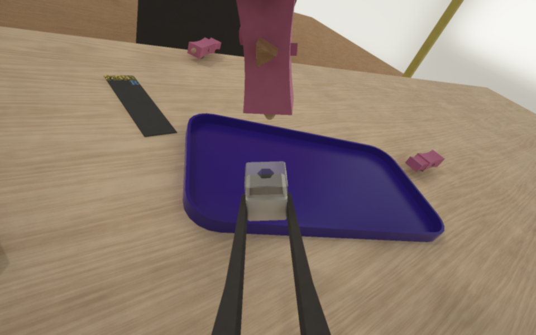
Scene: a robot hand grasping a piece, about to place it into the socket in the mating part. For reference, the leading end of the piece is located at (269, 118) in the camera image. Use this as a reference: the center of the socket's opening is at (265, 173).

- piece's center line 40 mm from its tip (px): (267, 5)
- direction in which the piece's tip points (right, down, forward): [0.02, 0.78, 0.62]
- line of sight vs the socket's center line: 50°
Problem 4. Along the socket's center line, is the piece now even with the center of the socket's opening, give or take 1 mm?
no
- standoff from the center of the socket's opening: 2.67 cm
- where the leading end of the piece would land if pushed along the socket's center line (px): (270, 169)
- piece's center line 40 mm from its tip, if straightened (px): (267, 5)
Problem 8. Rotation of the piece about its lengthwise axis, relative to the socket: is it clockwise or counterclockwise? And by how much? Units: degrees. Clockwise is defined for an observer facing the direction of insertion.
clockwise, 8°
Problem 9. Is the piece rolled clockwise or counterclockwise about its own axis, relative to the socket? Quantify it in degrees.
clockwise, 8°
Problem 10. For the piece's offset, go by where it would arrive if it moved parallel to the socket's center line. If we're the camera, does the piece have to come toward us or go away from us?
toward us
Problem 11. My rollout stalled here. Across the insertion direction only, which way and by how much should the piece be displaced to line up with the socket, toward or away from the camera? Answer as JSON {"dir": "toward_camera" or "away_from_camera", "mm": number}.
{"dir": "toward_camera", "mm": 2.9}
